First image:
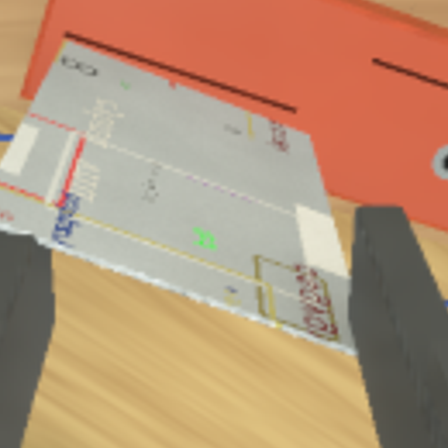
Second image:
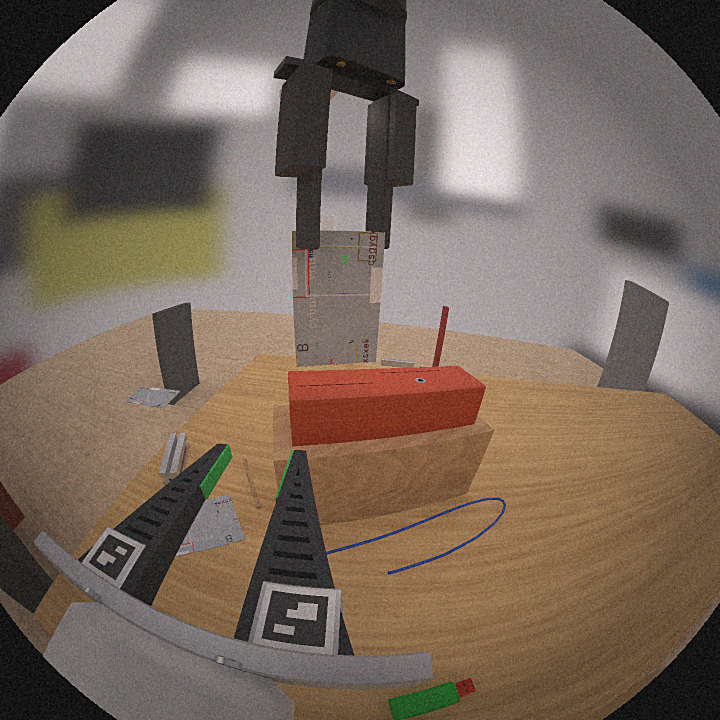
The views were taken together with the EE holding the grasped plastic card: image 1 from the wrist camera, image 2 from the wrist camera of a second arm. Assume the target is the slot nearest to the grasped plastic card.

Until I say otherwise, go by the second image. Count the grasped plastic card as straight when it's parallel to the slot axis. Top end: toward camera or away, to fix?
away

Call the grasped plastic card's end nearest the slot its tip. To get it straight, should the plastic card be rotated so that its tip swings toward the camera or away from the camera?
Toward the camera

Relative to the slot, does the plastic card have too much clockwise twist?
Yes.

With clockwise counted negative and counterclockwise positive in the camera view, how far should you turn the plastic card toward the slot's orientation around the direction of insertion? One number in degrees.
+2°

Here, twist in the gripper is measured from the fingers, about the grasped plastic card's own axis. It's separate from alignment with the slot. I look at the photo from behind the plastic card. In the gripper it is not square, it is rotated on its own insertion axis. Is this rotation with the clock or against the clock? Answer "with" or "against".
with

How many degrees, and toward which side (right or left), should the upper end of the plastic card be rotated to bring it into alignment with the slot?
3° to the right

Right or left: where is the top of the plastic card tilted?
left
